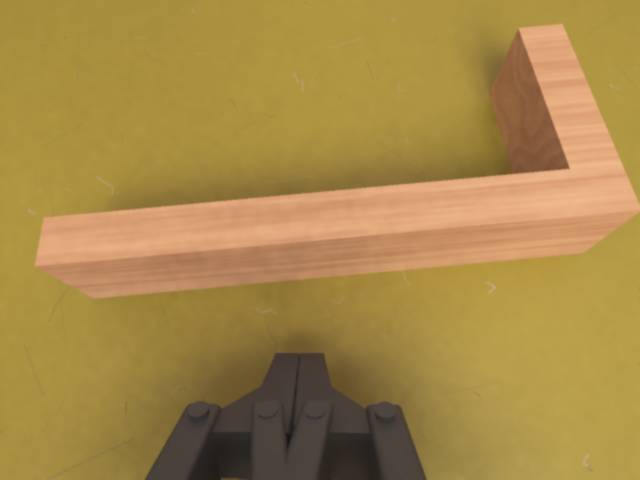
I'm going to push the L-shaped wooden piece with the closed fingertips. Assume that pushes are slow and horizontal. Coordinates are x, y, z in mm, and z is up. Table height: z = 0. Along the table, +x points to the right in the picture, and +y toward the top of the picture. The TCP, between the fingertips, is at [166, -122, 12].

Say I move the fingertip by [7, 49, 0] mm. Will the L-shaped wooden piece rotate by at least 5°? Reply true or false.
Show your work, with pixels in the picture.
The push goes from [300, 374] to [324, 211].
In the picture, it goes mostly up.
The center of mass is at [392, 206]. Projected to the push's height, it's at [391, 210].
The push's line passes left of the center of mass.
Pushing up, left of the center of mass, turns it clockwise.
Answer: true

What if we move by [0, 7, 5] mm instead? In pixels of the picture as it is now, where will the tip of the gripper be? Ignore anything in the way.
[299, 343]
